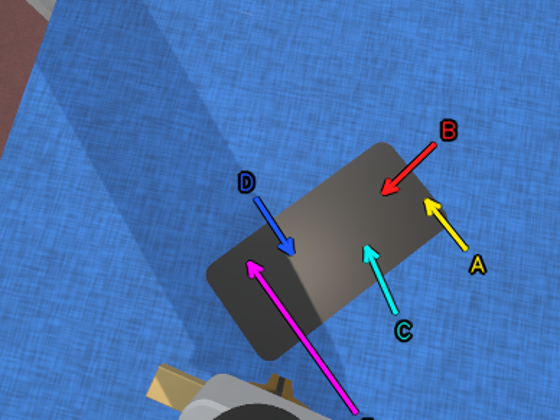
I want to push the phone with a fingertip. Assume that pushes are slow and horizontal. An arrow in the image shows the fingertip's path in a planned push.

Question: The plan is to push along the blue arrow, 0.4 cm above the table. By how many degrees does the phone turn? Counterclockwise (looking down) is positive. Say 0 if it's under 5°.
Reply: 20
